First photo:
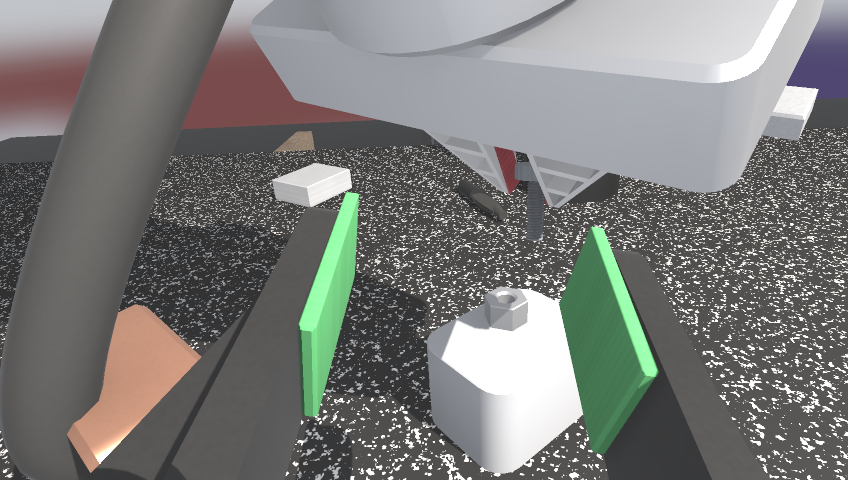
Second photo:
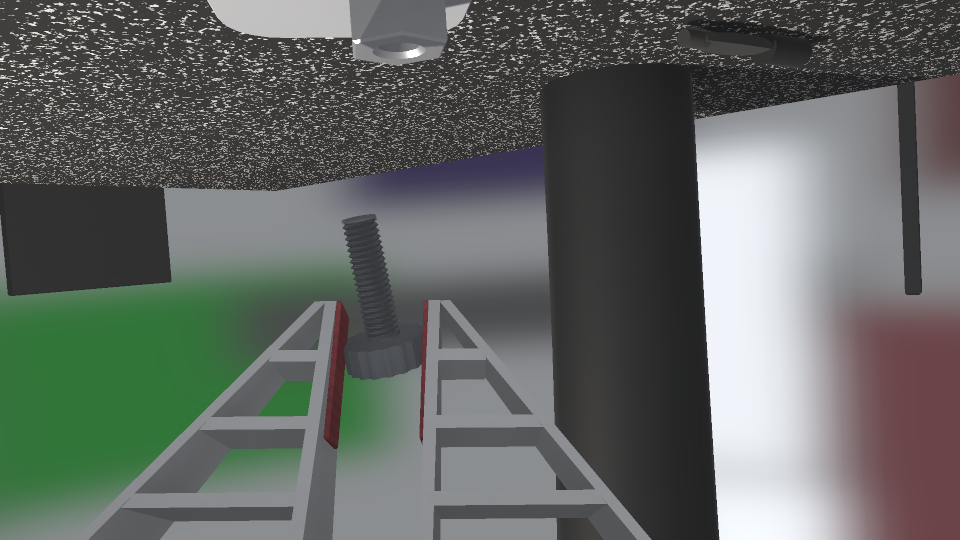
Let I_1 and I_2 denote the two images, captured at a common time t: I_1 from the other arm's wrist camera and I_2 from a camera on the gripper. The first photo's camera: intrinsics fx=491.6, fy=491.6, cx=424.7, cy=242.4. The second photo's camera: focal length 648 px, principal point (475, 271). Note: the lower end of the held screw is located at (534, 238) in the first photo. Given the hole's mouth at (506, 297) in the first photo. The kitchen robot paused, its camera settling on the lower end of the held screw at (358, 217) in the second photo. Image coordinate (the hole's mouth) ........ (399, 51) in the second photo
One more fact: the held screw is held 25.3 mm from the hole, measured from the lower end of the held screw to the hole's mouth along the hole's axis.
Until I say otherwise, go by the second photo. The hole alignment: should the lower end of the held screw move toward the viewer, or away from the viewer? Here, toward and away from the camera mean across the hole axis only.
Toward
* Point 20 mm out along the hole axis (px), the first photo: (506, 249)
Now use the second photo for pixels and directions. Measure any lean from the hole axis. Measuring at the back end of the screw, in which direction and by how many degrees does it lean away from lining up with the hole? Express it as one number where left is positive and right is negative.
-7.5°
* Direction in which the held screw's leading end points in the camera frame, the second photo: [-0.17, -0.96, -0.22]
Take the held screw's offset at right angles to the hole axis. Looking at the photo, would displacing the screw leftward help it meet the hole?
No
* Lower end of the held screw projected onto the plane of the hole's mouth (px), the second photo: (347, 60)
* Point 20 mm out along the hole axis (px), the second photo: (407, 179)
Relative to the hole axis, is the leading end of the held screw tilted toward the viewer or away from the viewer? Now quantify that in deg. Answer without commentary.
9.2 degrees toward
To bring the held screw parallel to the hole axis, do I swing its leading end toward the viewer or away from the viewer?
Away
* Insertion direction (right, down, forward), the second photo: [-0.06, -1.00, -0.04]
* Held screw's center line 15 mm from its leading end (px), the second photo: (377, 304)
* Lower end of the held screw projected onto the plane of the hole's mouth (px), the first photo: (531, 301)
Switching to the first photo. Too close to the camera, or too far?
Too close.
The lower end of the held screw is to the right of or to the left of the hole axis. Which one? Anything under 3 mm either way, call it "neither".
Right
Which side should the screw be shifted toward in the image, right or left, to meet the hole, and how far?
Left, 9 mm
